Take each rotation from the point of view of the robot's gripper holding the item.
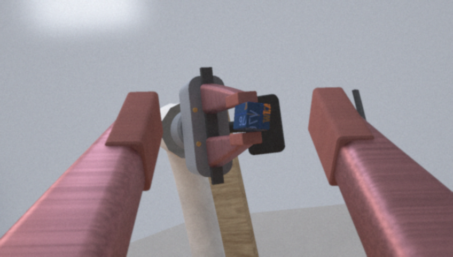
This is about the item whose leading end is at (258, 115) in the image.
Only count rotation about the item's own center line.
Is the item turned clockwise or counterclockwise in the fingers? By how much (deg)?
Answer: 11° counterclockwise
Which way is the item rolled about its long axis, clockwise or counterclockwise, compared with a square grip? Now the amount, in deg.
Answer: 11° counterclockwise
